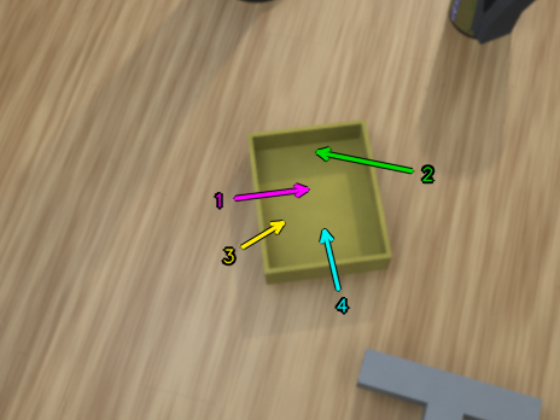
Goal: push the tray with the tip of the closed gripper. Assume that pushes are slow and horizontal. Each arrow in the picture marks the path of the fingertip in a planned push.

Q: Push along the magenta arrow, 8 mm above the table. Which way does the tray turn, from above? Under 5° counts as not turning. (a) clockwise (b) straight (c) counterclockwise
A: a
